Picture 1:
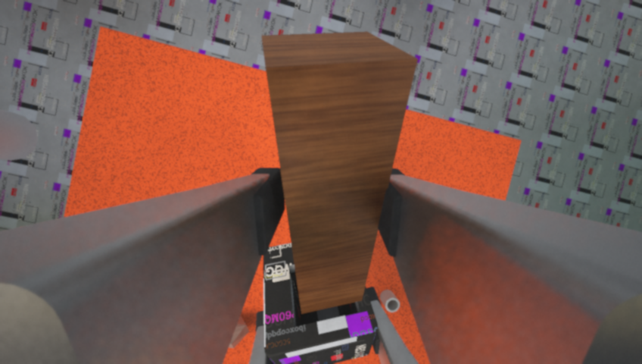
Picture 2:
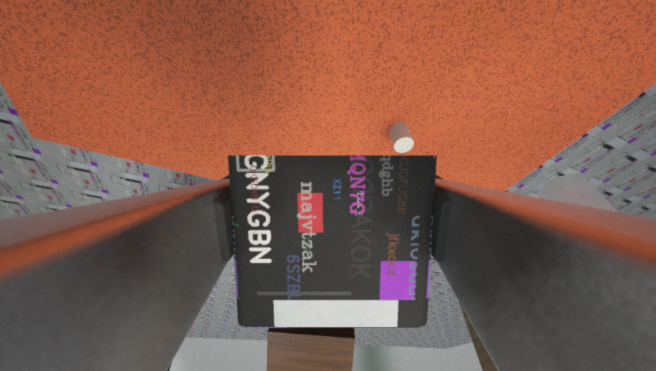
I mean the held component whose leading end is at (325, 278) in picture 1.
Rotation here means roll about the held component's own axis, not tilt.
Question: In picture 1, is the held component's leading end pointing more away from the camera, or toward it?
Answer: Away

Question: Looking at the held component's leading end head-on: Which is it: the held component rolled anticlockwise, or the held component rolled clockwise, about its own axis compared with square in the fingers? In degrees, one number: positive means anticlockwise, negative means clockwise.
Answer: -13

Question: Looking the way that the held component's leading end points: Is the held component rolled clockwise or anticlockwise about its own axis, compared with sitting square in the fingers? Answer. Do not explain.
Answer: Anticlockwise

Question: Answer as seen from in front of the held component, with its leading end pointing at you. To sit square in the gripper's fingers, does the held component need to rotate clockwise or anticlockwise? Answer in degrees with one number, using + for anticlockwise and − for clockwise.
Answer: +13
